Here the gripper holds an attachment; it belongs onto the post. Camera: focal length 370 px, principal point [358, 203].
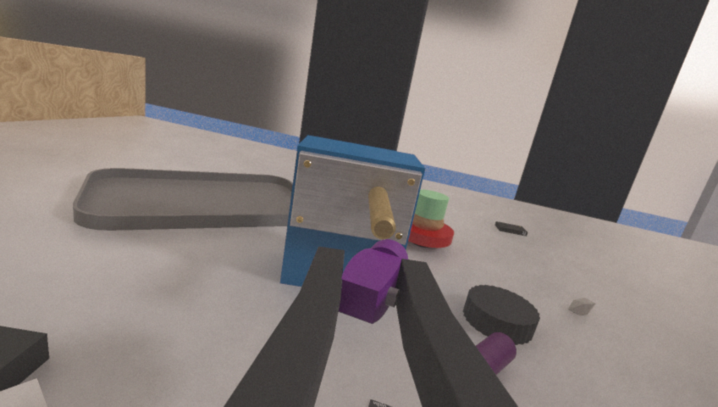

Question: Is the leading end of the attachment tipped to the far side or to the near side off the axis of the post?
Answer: far side
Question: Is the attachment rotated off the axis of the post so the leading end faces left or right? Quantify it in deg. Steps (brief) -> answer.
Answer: Leading end at [389, 257]
30 mm back along its center line: [364, 291]
If it were straight, that would be at [396, 300]
The difference has a component of 30.7 px left
At about 3.16 px/mm, that's 30.7 / 3.16 = 9.7 mm
Its back end leans asin(9.7 / 30) = 19° that way, so its leading end points right
Answer: right, 19°
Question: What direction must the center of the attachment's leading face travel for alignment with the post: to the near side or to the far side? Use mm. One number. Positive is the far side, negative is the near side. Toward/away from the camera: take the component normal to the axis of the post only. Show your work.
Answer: Leading end at [389, 257], post at [383, 229]
Gap along the axis ≈ 25.6 mm
Pushed straight on, it lands at [384, 232]
Its miss has a component of 3.9 px to the far side
Scale that way ≈ 2.03 px/mm
Offset = 3.9 / 2.03 = 1.9 mm
Answer: -1.9
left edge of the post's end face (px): [374, 230]
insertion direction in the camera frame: [0.00, -0.31, 0.95]
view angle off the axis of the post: 22°
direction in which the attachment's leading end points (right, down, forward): [0.34, -0.23, 0.91]
